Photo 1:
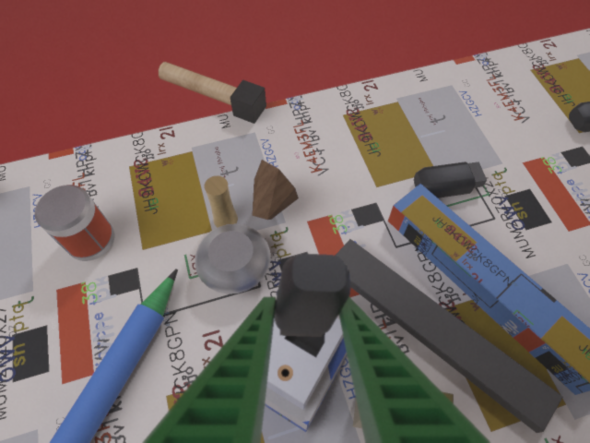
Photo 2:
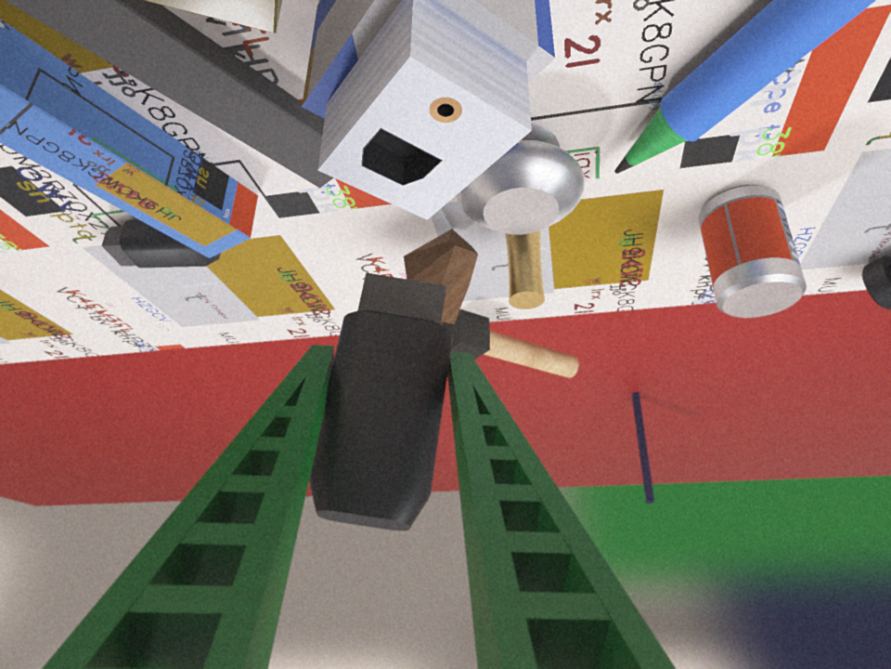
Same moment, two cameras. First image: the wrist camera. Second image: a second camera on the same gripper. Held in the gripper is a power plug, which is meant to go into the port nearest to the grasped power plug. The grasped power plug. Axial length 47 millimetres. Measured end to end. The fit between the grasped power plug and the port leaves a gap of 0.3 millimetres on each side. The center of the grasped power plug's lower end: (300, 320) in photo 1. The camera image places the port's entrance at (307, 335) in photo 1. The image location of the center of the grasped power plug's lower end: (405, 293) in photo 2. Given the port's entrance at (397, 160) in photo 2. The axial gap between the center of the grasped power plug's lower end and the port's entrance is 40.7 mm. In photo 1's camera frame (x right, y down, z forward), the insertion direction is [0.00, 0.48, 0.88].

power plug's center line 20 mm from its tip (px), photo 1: (307, 303)
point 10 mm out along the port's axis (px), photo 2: (395, 192)
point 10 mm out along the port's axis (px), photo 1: (307, 329)

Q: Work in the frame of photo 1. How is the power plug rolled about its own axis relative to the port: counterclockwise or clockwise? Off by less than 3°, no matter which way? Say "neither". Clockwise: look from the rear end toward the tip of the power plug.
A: counterclockwise

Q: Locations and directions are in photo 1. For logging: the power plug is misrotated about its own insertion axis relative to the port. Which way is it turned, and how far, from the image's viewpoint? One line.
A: counterclockwise 30.7 degrees

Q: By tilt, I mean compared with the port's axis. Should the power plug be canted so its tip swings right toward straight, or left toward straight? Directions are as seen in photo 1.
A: Right

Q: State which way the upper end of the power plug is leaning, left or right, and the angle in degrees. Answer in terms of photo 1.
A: Right, 6.9 degrees
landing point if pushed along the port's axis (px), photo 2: (411, 147)
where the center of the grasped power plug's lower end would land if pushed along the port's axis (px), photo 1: (300, 346)

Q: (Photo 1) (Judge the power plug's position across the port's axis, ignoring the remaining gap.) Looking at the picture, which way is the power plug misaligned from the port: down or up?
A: Down

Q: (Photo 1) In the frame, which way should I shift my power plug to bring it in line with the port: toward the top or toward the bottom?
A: top

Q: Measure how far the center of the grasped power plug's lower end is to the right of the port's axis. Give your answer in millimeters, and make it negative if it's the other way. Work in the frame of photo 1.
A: -3

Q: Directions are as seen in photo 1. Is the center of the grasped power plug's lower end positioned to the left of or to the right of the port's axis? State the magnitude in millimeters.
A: 3 mm left
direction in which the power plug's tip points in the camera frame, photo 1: [-0.12, 0.51, 0.85]

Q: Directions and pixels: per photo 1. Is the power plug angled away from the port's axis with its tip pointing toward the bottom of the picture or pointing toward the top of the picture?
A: down
